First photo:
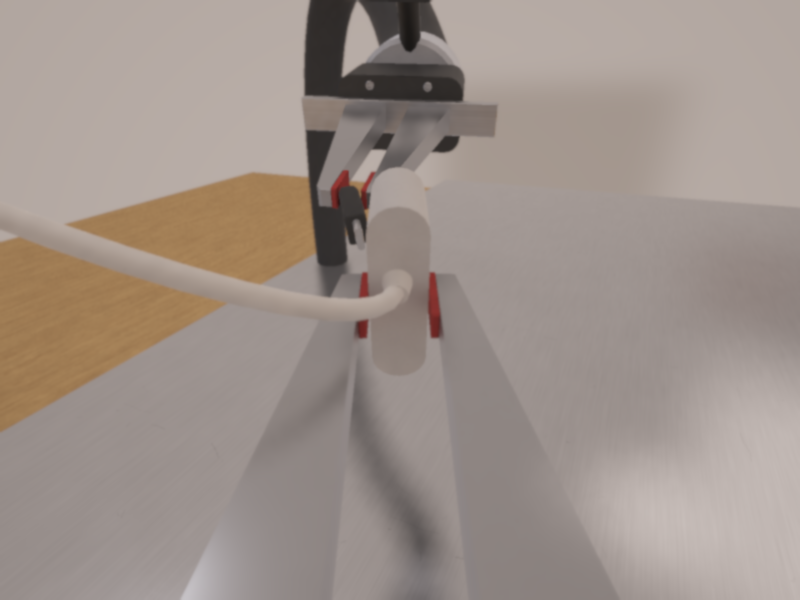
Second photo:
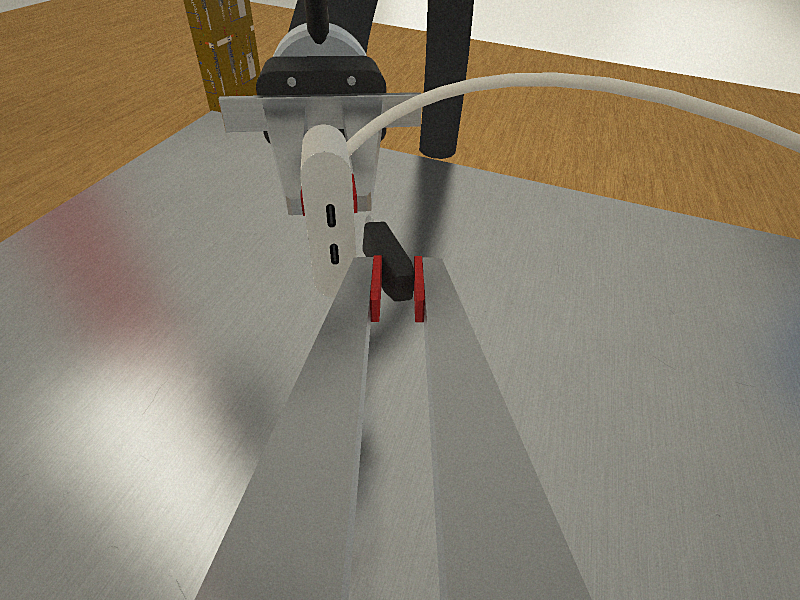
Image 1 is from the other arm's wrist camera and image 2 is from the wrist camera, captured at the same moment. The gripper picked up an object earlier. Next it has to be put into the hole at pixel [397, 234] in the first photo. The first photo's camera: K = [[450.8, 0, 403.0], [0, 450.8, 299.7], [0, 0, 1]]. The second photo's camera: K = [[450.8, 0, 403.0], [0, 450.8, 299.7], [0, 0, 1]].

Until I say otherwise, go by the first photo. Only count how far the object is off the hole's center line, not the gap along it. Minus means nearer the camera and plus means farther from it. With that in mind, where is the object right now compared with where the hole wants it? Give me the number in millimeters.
+4.4 mm
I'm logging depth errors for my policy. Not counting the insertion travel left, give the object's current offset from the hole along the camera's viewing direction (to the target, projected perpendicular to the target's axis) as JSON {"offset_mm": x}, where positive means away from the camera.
{"offset_mm": 4.4}
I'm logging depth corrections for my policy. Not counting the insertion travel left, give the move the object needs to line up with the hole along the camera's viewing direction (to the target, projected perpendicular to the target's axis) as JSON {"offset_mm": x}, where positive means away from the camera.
{"offset_mm": -4.4}
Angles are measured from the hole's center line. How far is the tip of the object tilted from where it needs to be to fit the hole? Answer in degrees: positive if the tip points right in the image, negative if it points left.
+10.4°
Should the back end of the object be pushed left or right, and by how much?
Right, 10.4°
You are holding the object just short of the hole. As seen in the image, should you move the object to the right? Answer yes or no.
Yes
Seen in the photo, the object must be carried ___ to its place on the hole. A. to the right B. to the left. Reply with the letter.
A
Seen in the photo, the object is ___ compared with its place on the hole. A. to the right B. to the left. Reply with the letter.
B
